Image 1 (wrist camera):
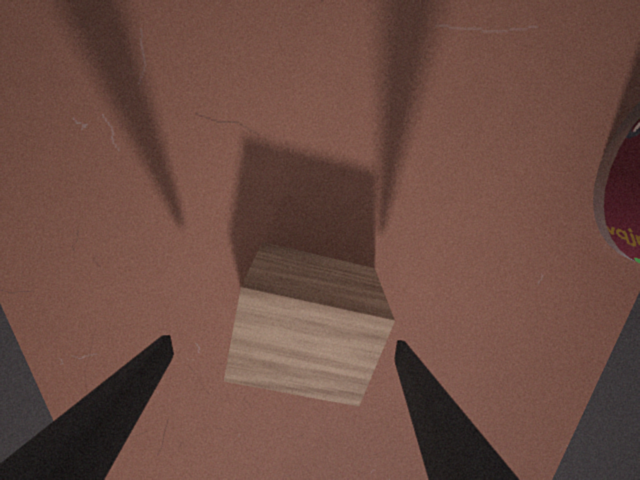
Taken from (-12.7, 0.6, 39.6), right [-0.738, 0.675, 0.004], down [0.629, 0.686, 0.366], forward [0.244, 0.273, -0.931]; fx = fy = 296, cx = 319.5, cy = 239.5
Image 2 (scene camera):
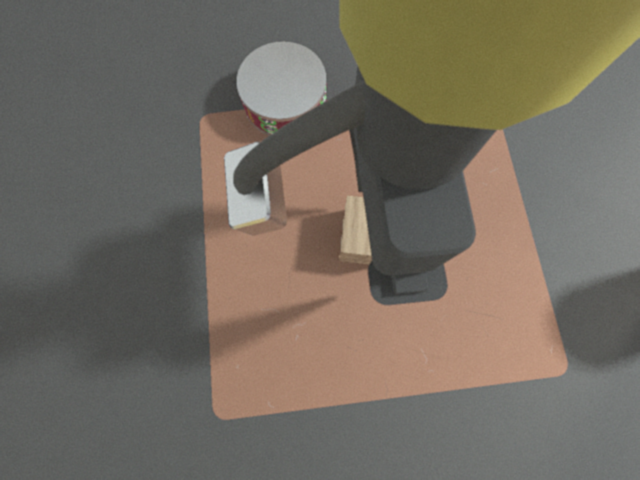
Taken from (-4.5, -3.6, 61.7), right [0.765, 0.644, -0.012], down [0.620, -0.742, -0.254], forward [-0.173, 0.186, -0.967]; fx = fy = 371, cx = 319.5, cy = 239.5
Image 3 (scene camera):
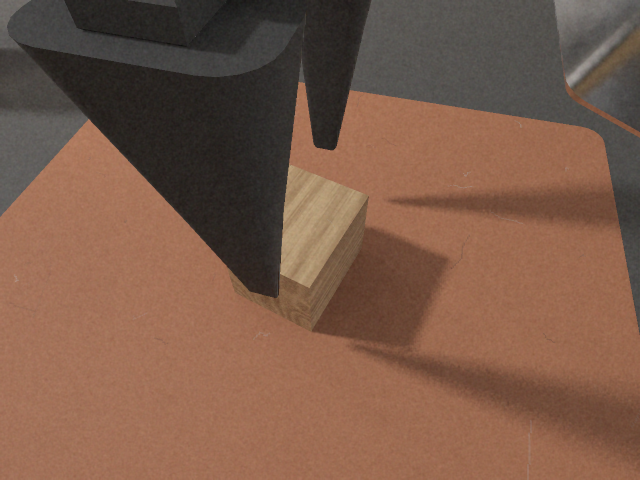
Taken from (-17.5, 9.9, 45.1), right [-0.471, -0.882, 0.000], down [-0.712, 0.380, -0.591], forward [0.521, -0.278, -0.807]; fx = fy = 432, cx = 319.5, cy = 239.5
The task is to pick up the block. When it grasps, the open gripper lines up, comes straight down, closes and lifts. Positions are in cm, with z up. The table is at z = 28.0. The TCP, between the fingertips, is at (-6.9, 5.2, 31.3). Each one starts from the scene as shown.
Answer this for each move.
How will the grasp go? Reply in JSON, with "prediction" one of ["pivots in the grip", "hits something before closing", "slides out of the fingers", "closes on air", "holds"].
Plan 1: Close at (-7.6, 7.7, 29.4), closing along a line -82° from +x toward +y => {"prediction": "hits something before closing"}
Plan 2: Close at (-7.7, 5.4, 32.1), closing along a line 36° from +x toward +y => {"prediction": "closes on air"}
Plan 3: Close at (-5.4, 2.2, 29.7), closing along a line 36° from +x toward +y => {"prediction": "closes on air"}
